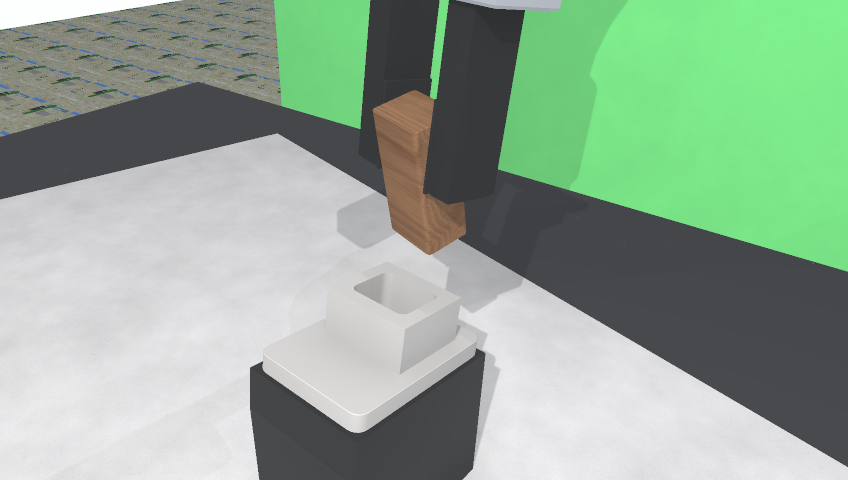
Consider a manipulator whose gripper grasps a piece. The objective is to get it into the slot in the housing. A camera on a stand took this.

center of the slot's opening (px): (395, 292)
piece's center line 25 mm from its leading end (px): (422, 178)
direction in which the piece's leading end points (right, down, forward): [0.10, 0.77, 0.64]
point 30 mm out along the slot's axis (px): (402, 225)
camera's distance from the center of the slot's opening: 26.8 cm
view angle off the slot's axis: 61°
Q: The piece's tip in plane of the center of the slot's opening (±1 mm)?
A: no
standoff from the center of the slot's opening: 26.9 mm
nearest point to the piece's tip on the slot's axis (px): (402, 232)
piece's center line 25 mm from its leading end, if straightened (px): (436, 170)
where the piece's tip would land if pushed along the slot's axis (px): (421, 288)
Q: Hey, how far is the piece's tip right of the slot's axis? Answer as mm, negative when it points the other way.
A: 10.3
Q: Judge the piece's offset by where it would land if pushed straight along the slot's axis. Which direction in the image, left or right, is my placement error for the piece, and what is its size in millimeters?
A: Right, 10.3 mm
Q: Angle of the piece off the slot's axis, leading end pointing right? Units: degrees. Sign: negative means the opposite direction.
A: 11
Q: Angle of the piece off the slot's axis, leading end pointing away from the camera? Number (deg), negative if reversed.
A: 16
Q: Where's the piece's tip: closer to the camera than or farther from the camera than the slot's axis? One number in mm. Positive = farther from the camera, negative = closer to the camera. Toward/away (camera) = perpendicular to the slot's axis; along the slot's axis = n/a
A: 5.4
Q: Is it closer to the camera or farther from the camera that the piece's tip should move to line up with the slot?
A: closer
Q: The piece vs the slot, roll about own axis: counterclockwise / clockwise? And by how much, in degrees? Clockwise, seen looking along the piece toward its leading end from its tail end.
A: 12° clockwise
